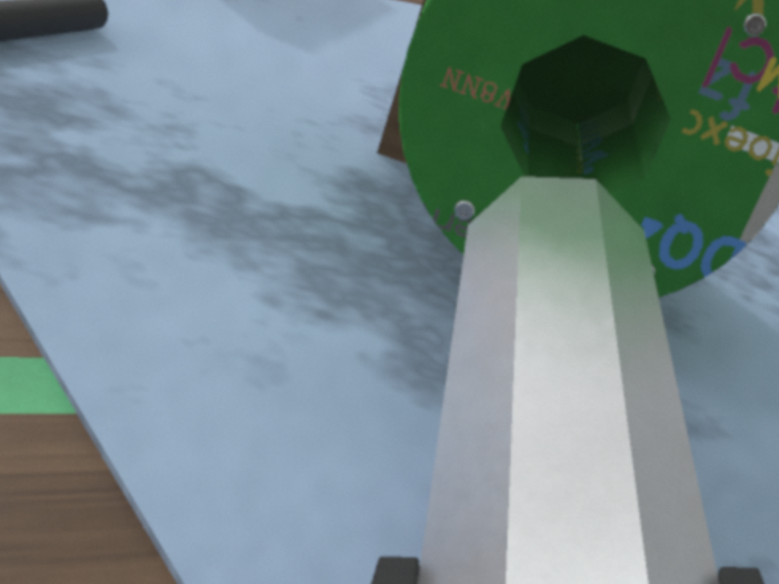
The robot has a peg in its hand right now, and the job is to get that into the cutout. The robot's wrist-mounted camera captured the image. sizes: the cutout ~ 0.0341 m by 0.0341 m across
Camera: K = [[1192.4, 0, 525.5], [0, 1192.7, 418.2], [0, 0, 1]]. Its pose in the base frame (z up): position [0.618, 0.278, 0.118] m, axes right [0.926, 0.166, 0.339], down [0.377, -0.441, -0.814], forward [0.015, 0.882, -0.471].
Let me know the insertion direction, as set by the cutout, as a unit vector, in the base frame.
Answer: [-0.17, 0.99, 0.00]

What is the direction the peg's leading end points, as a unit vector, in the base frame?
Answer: [-0.17, 0.99, 0.00]

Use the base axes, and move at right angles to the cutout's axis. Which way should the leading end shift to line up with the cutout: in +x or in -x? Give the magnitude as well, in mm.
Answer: 1 mm +x

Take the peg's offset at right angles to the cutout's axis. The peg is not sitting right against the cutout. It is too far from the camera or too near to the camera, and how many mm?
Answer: Too far from the camera, by 15 mm.

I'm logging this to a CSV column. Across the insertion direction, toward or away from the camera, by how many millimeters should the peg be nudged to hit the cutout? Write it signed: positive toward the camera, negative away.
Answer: 15
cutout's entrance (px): (585, 122)
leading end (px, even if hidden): (554, 259)
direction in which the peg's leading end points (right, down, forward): [0.01, -0.50, 0.87]
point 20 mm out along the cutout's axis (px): (588, 150)
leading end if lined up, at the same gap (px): (592, 183)
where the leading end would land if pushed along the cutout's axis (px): (552, 190)
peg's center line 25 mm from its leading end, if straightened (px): (556, 314)
